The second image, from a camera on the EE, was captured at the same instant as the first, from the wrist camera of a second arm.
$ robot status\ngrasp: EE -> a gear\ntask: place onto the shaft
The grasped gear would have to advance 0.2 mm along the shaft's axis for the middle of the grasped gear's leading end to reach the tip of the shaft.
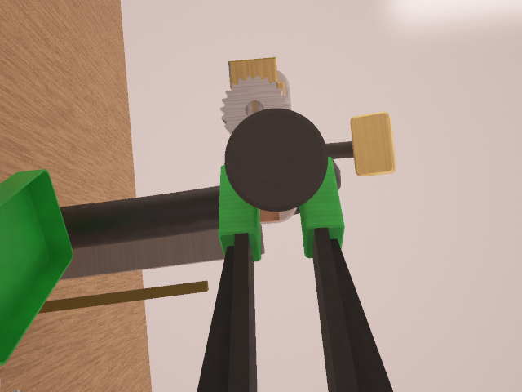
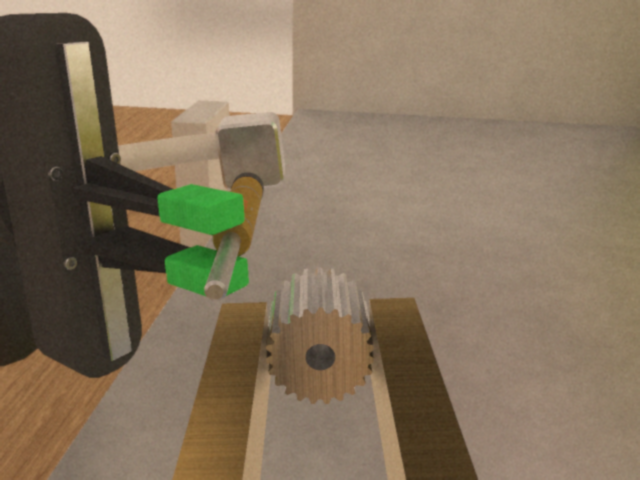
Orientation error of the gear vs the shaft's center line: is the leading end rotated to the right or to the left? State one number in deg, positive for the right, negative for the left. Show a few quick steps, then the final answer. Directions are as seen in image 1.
Leading end at (254, 109)
10 mm back along its center line: (256, 114)
If it were straight, that would be at (256, 114)
The difference has a component of 0.0 px to the left
At about 2.51 px/mm, that's 0.0 / 2.51 = 0.0 mm
Its back end leans asin(0.0 / 10) = 0° that way
=> 0
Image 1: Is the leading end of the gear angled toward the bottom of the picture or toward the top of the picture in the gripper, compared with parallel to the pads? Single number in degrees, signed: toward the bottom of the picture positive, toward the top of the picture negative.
0
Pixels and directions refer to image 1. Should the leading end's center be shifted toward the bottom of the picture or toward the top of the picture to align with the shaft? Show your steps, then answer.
Leading end at (254, 109), shaft at (277, 181)
Gap along the axis ≈ 0.2 mm
Pushed straight on, it lands at (254, 109)
Its miss has a component of 71.6 px toward the top of the picture
Scale that way ≈ 2.68 px/mm
Offset = 71.6 / 2.68 = 26.7 mm
=> down
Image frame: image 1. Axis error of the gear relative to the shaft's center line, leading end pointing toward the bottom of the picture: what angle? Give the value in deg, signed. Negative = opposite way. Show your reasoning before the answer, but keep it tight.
Leading end at (254, 109)
10 mm back along its center line: (256, 114)
If it were straight, that would be at (256, 114)
The difference has a component of 0.0 px toward the top of the picture
At about 2.52 px/mm, that's 0.0 / 2.52 = 0.0 mm
Its back end leans asin(0.0 / 10) = 0° that way
=> 0
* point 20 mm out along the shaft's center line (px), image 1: (277, 182)
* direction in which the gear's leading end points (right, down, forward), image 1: [-0.04, 0.01, -1.00]
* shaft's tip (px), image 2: (215, 292)
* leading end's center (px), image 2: (318, 311)
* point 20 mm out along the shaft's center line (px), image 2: (203, 327)
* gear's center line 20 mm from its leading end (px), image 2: (320, 349)
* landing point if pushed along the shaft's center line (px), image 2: (318, 311)
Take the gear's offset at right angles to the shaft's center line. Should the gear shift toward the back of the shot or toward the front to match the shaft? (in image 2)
Toward the front
